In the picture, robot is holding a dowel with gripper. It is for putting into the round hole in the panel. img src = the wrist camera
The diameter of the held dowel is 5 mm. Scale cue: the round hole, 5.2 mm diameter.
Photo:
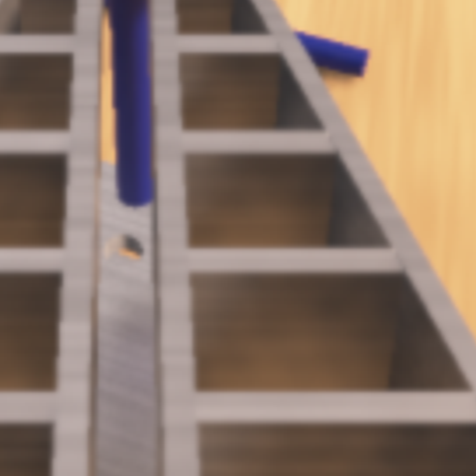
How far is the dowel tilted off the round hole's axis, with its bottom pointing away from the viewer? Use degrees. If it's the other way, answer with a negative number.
-7
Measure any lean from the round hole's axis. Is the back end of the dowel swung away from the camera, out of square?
Yes
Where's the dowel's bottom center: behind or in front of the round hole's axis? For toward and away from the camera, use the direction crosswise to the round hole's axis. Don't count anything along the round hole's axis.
in front
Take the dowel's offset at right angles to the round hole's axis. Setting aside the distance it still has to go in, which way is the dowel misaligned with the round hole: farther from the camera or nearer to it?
Nearer
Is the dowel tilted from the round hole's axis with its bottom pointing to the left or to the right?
right
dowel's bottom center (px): [136, 194]
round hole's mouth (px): [123, 250]
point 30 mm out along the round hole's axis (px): [123, 84]
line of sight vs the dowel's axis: 49 degrees
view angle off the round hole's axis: 40 degrees
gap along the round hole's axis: 12.1 mm
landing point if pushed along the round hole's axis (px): [135, 258]
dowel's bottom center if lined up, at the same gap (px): [123, 186]
